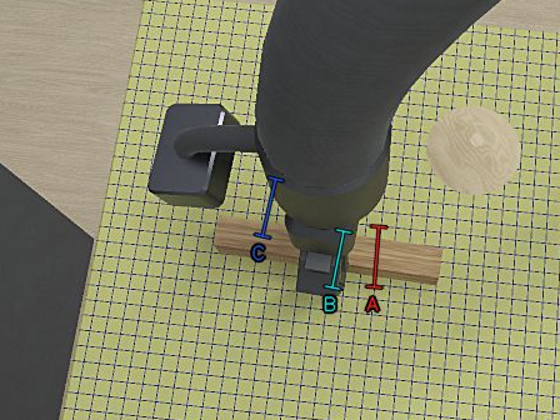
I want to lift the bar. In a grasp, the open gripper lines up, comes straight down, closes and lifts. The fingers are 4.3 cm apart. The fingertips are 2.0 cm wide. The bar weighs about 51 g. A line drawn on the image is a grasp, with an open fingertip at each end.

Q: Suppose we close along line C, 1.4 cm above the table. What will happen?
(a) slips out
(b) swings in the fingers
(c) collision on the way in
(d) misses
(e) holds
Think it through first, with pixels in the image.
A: Open fingertips: (262, 236) and (275, 179)
Way in: a finger hits the bar at (272, 244).
Answer: c
